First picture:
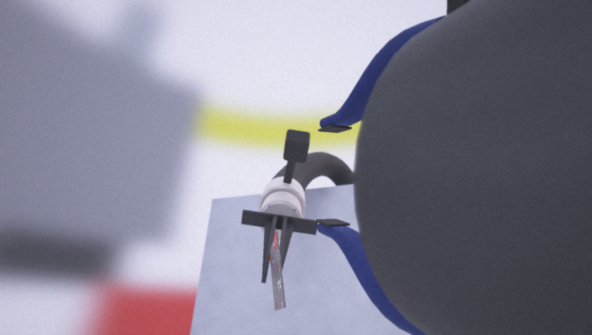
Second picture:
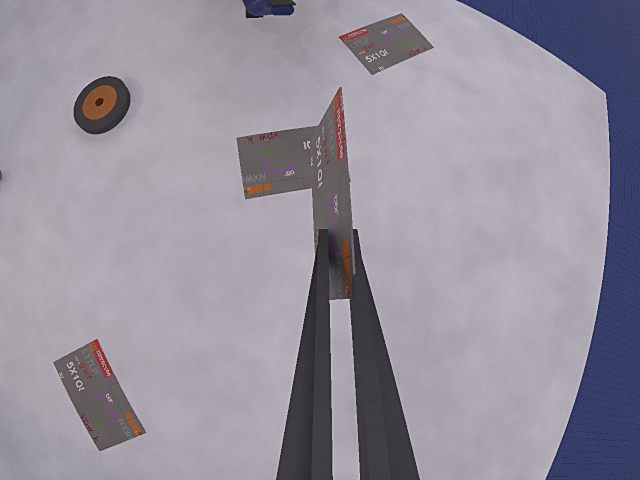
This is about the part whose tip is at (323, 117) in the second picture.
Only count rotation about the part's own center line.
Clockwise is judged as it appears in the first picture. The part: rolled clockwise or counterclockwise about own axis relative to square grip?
counterclockwise
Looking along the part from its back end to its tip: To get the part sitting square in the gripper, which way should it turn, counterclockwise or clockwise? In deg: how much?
counterclockwise, 15°
